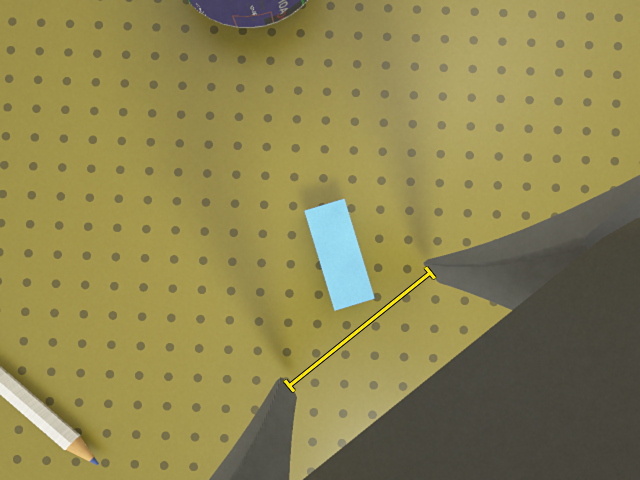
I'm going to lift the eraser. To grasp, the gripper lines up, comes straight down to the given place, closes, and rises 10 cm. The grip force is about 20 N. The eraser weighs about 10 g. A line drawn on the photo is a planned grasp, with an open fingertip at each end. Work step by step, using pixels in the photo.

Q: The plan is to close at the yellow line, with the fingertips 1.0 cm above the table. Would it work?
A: Open fingertips: (289, 385) and (430, 272)
Way in: clear.
Between the pads: nothing. They close 0.1 cm to the side of it.
Answer: No
